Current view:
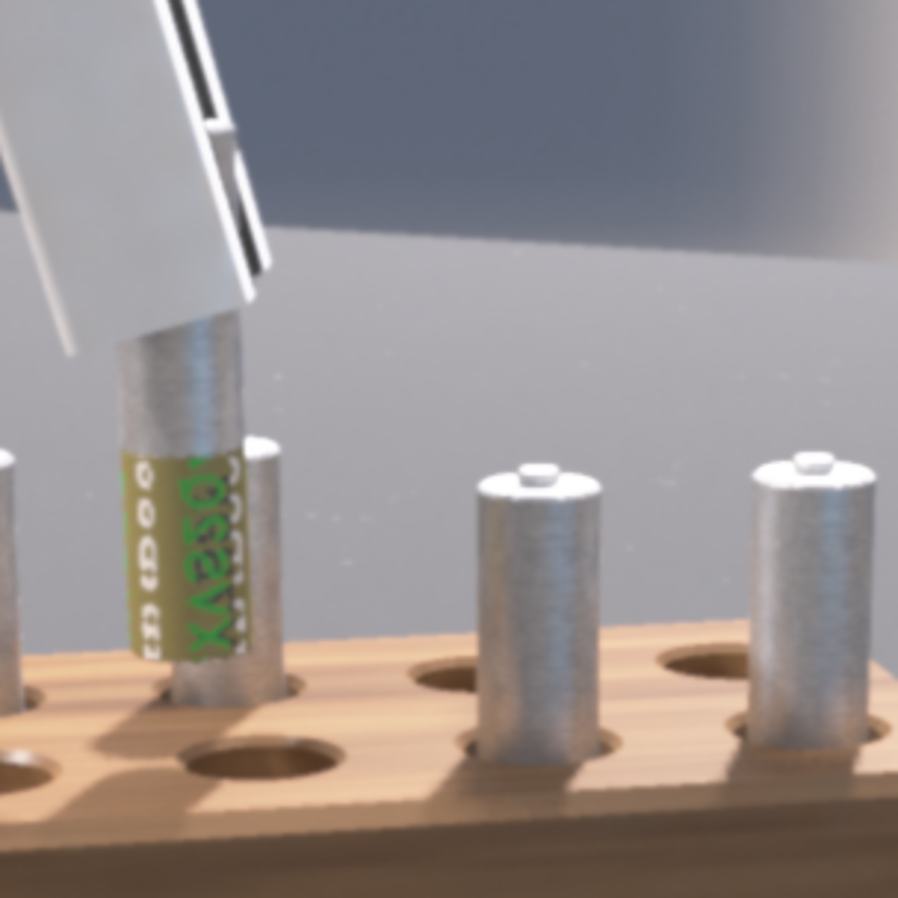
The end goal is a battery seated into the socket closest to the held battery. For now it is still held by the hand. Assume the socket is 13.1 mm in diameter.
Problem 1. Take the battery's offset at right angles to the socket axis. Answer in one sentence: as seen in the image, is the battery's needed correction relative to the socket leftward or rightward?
Its needed correction is rightward.

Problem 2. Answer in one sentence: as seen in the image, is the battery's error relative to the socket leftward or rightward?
Its error is leftward.
